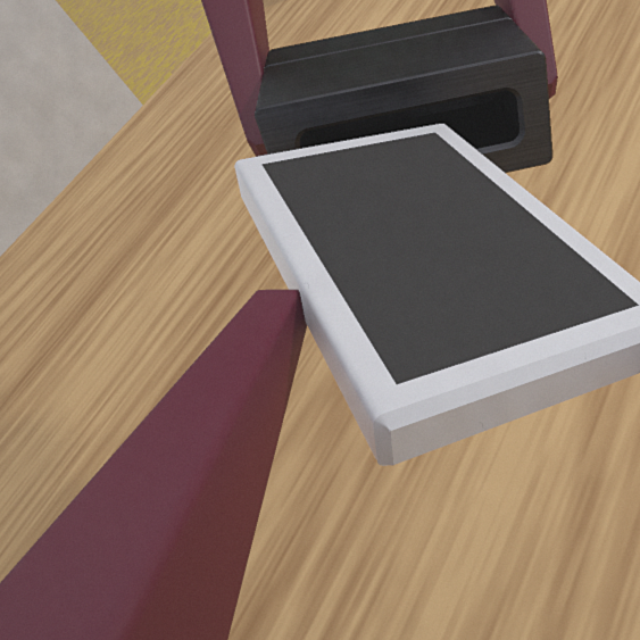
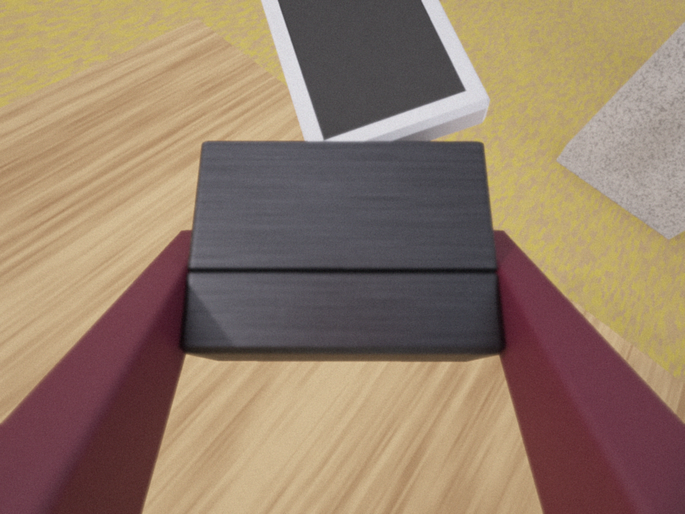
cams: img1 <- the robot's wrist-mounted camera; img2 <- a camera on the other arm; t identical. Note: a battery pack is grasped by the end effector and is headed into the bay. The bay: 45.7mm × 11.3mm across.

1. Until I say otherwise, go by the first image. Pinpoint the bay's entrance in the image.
(412, 138)
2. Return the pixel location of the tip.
(346, 158)
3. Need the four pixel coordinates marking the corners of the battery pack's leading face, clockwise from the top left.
(240, 163), (438, 127), (438, 153), (246, 191)
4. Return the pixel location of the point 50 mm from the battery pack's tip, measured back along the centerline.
(456, 287)
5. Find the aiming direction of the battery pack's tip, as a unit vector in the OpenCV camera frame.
[-0.46, -0.55, 0.70]
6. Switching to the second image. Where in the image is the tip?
(402, 144)
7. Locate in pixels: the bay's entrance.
(342, 169)
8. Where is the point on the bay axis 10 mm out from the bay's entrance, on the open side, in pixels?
(342, 132)
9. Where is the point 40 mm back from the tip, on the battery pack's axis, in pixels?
(352, 22)
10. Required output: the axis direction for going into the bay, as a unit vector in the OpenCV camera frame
[0.00, 0.96, -0.29]
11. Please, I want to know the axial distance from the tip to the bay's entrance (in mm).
6.0 mm
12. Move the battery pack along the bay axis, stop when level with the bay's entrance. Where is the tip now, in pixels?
(403, 166)
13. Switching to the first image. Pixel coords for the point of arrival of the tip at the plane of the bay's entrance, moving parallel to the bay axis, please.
(345, 146)
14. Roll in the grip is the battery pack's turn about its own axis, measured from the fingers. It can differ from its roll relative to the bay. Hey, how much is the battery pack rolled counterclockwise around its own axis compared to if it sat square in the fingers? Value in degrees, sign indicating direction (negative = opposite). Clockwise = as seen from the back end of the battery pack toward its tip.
-1
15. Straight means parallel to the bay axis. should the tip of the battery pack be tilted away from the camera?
yes
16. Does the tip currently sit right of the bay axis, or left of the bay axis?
left
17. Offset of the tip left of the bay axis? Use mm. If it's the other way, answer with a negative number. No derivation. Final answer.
13.9
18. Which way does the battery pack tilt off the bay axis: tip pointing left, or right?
left
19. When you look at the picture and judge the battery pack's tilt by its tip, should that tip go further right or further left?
The tip should go further right.
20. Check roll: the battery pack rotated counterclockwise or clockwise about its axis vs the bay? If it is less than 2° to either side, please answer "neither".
clockwise
